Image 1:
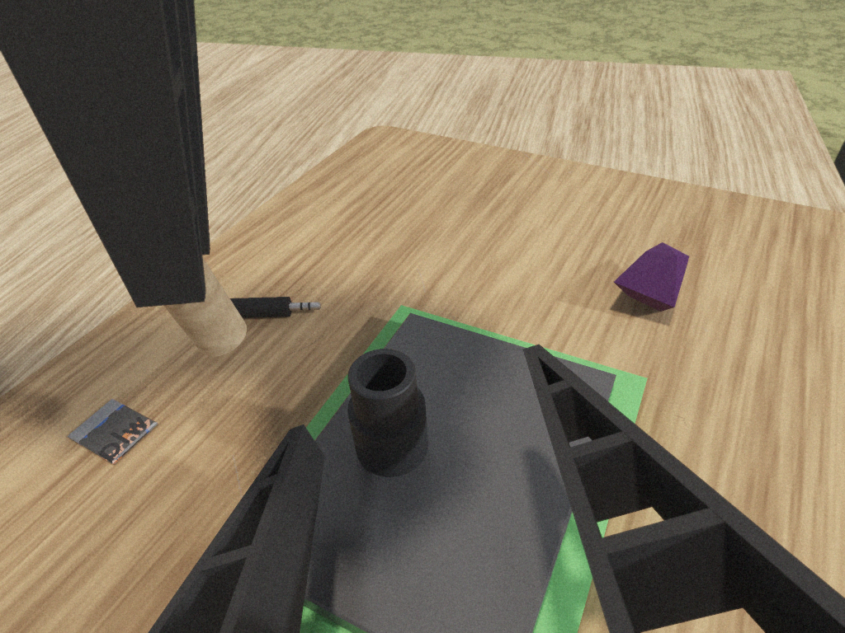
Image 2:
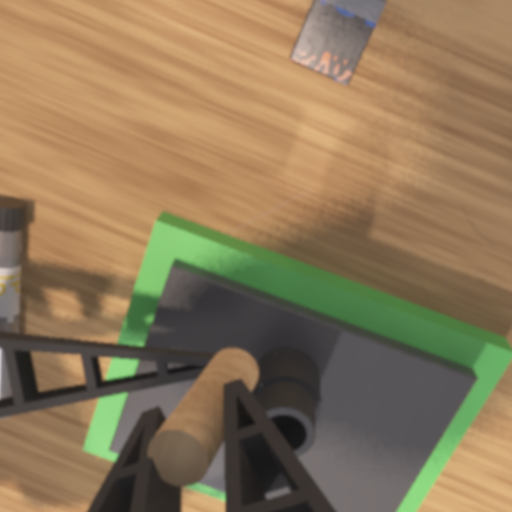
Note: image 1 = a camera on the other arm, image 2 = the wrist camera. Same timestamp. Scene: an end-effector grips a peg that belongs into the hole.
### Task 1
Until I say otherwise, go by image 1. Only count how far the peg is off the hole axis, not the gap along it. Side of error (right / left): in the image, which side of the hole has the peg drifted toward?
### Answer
Left

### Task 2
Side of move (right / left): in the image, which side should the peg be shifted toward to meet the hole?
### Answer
Right

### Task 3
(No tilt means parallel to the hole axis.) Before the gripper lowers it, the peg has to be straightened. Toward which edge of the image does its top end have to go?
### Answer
Right

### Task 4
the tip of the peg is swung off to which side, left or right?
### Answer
right

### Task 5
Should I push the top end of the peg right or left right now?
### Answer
Right

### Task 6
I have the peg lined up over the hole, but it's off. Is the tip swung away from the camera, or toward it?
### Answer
Away from the camera.

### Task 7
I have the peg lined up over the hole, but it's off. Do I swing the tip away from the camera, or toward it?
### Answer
Toward the camera.

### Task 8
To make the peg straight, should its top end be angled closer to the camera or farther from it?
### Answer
It should be angled farther from the camera.
